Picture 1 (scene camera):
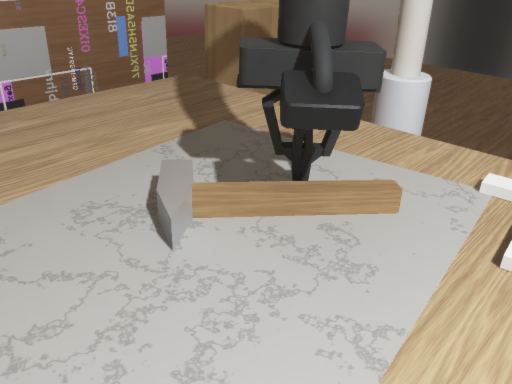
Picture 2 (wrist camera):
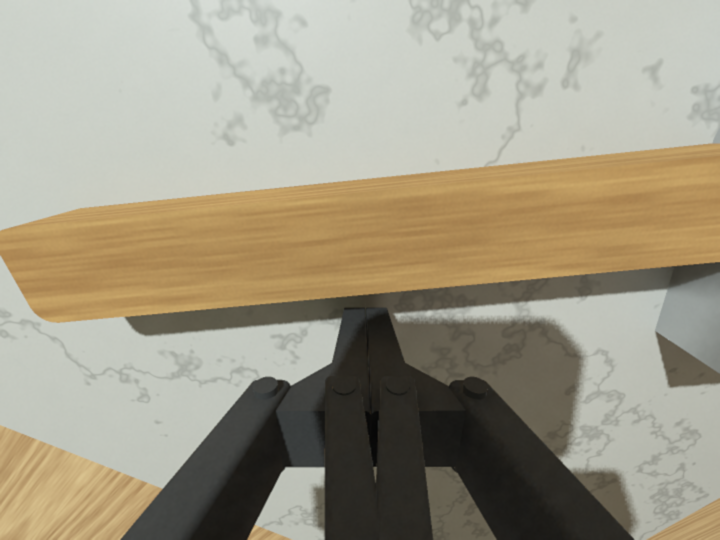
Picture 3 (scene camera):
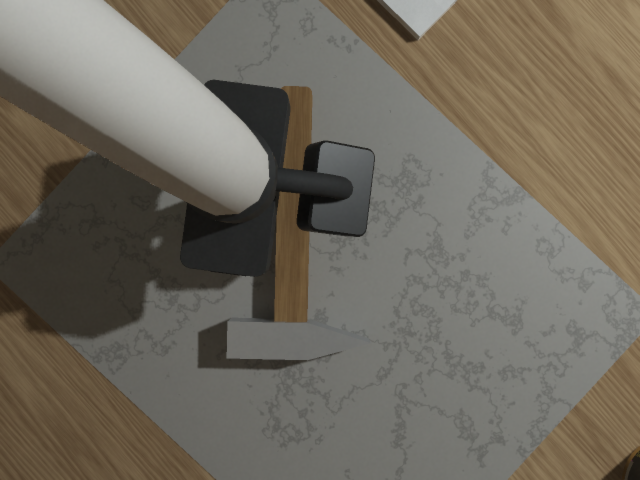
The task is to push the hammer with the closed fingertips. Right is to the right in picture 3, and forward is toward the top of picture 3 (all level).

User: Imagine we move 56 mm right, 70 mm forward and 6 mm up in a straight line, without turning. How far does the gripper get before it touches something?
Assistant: About 15 mm
